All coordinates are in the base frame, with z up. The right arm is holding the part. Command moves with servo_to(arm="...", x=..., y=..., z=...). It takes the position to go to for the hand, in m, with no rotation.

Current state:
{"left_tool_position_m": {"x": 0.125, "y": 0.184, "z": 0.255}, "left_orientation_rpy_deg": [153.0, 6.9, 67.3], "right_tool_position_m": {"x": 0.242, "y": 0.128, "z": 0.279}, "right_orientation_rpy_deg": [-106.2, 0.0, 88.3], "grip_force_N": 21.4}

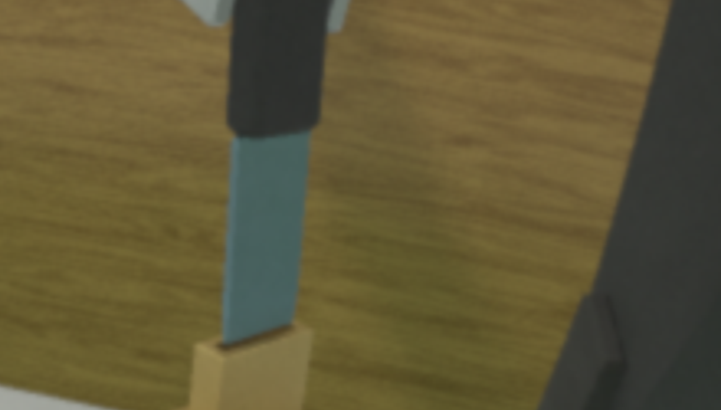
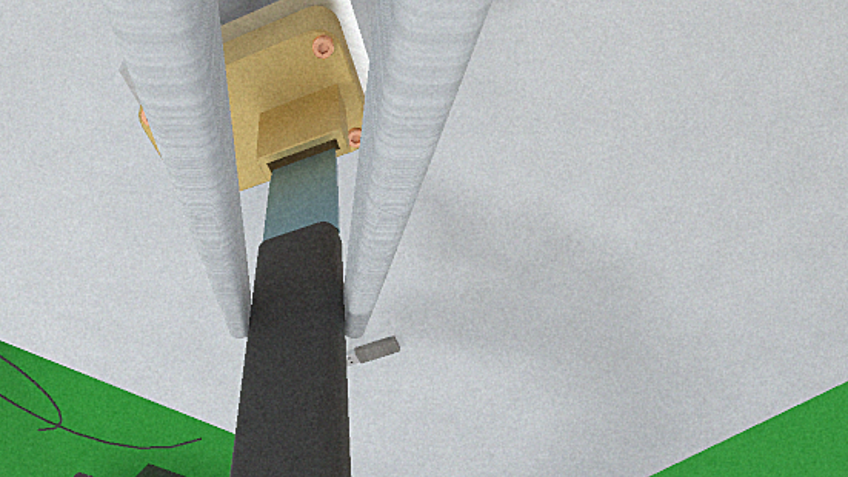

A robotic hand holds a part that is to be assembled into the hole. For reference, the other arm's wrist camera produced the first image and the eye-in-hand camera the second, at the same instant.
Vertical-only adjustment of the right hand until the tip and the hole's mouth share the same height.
servo_to(arm="right", x=0.242, y=0.128, z=0.278)
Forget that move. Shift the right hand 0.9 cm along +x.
servo_to(arm="right", x=0.251, y=0.128, z=0.279)
